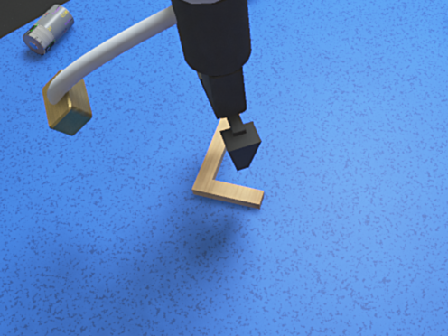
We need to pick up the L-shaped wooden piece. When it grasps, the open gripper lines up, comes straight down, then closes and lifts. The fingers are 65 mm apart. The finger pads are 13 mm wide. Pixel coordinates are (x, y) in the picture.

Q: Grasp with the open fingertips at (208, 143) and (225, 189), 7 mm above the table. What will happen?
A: A finger hits the L-shaped wooden piece on the way in.
